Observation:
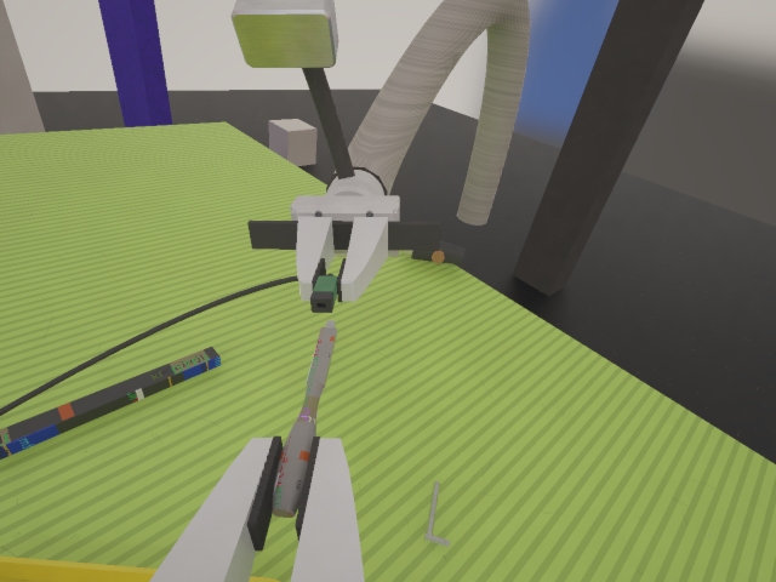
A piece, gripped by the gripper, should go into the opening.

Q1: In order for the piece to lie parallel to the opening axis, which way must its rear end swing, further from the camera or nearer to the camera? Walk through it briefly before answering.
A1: Leading end at (331, 322)
50 mm back along its center line: (305, 424)
If it were straight, that would be at (308, 406)
The difference has a component of 19.9 px further from the camera
At about 2.18 px/mm, that's 19.9 / 2.18 = 9.1 mm
Its rear end leans asin(9.1 / 50) = 10° that way, so its leading end points nearer to the camera
Final answer: Nearer

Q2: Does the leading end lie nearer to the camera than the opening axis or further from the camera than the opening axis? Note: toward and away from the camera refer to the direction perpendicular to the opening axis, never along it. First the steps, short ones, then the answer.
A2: Leading end at (331, 322), opening at (321, 305)
Gap along the axis ≈ 18.9 mm
Pushed straight in, it lands at (337, 299)
Its miss has a component of 9.9 px nearer to the camera
Scale that way ≈ 1.81 px/mm
Offset = 9.9 / 1.81 = 5.5 mm
Final answer: Nearer
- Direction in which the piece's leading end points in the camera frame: [0.07, -0.64, 0.77]
